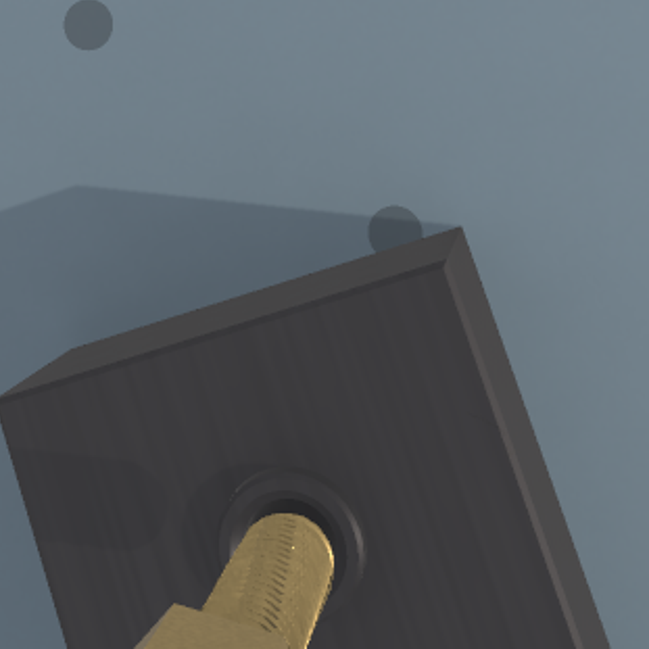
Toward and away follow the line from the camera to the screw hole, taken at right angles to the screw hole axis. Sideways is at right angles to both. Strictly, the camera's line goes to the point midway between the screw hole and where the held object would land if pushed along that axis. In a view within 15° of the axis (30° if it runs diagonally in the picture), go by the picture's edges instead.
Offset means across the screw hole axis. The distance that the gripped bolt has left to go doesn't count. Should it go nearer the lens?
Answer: No
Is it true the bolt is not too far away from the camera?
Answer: Yes
